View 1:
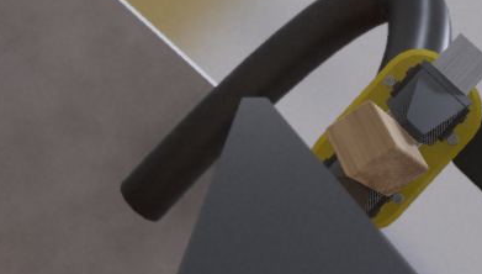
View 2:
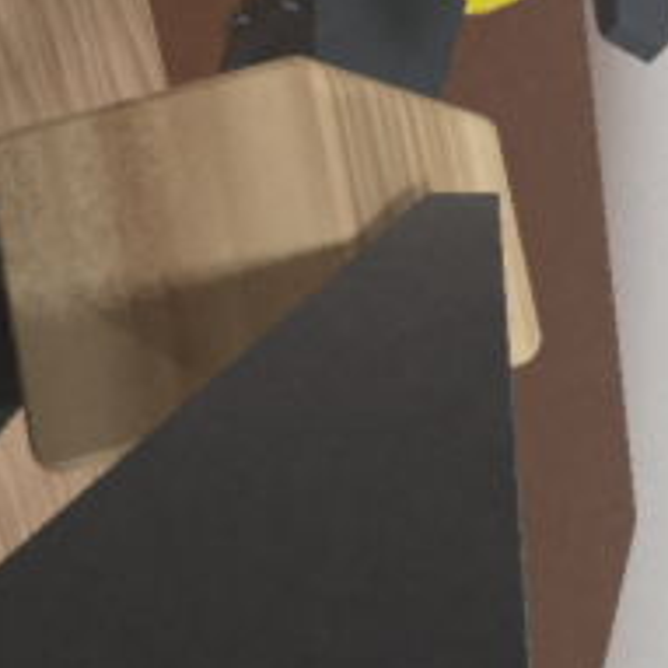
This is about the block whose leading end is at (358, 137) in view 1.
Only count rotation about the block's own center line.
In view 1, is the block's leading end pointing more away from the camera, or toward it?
toward
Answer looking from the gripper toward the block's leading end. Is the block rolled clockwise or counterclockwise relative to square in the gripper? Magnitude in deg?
counterclockwise, 15°
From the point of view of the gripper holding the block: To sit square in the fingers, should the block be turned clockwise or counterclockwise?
clockwise
